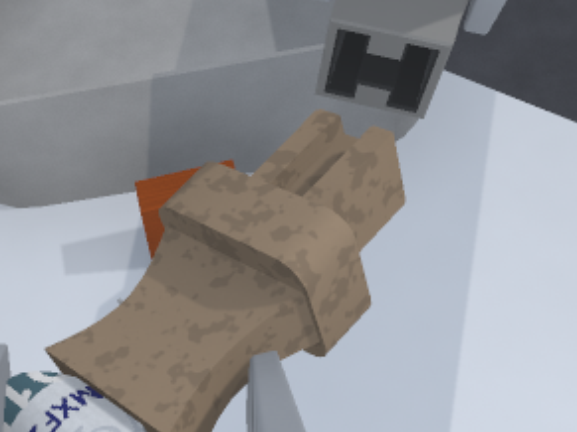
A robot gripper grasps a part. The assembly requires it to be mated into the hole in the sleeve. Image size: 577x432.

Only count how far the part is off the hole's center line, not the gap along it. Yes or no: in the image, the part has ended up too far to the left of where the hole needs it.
No
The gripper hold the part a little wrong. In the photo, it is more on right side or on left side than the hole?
Right side
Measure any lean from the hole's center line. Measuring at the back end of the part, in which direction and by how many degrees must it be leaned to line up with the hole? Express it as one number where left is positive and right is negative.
-24°
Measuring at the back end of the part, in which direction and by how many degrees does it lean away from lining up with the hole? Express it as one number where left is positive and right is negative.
+24°
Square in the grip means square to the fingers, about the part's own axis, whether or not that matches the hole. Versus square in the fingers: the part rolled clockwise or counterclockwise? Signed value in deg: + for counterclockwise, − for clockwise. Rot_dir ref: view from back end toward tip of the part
24
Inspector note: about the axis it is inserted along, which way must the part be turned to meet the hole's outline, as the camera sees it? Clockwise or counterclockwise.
clockwise
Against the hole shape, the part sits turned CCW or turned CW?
CCW
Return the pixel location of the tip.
(363, 154)
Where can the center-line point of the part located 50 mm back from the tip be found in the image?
(159, 366)
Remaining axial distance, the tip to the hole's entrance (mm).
14.6 mm
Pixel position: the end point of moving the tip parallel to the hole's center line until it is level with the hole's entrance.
(385, 81)
